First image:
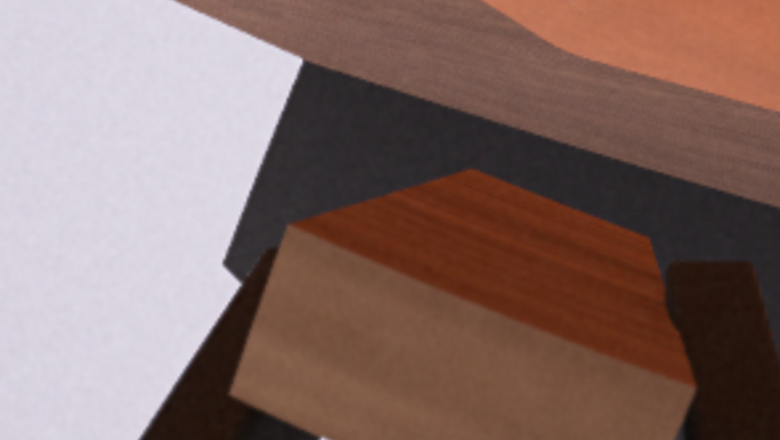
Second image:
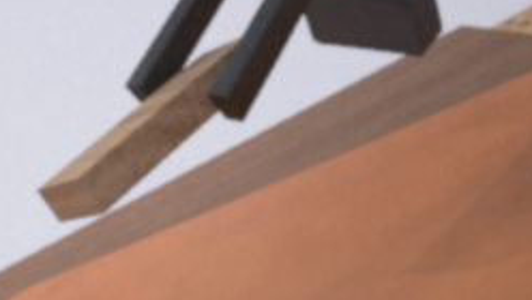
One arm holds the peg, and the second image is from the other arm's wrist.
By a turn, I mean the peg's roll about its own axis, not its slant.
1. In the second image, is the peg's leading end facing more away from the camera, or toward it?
toward
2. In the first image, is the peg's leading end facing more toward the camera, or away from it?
away
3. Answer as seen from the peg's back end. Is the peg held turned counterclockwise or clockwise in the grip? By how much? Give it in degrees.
clockwise, 20°
